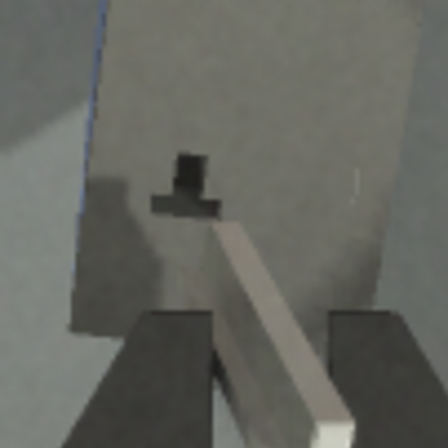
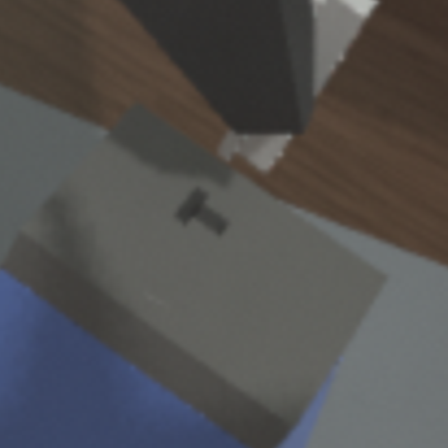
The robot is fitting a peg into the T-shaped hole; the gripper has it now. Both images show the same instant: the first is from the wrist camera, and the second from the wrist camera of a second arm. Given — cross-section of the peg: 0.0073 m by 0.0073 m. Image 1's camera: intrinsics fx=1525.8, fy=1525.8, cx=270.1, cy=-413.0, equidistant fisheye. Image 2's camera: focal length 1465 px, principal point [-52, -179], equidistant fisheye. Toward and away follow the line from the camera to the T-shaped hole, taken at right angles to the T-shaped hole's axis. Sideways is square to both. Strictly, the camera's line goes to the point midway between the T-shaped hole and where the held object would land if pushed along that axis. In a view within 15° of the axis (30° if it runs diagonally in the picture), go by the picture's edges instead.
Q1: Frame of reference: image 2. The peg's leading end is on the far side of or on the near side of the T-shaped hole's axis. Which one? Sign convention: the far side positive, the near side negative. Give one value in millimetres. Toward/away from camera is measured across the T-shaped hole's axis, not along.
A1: -2.0
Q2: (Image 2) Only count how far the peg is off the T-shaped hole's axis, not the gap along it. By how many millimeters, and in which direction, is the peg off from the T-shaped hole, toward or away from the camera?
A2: 2.0 mm toward the camera
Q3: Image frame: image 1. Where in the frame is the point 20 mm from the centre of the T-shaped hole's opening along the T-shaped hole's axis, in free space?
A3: [196, 258]
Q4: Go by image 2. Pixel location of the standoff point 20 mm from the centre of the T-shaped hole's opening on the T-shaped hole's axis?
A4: [254, 139]
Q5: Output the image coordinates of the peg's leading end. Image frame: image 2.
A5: [250, 152]
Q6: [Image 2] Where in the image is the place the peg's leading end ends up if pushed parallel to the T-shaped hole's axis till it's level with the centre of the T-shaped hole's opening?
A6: [202, 225]
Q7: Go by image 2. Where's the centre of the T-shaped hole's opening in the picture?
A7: [205, 215]
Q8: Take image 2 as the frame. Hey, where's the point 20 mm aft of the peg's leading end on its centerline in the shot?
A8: [295, 78]
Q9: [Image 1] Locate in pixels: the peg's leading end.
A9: [217, 253]
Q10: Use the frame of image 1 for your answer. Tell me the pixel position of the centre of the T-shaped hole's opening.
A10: [188, 186]
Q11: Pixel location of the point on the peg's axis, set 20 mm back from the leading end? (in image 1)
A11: [265, 346]
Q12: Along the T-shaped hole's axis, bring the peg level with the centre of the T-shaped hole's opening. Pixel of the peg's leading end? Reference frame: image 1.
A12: [207, 183]
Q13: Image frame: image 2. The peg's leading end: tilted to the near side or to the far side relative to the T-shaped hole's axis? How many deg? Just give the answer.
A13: 8° to the far side
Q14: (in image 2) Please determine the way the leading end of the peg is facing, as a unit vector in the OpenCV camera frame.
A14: [-0.13, 0.66, 0.74]
